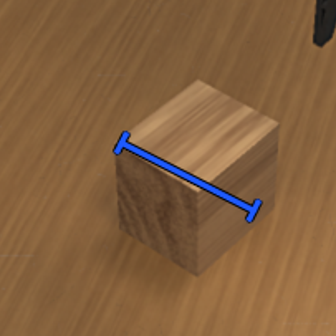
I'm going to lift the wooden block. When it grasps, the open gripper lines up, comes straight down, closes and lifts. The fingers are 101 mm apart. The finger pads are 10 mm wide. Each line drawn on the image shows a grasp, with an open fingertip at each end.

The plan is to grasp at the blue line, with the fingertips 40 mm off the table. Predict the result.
It's held firmly, and lifts cleanly.
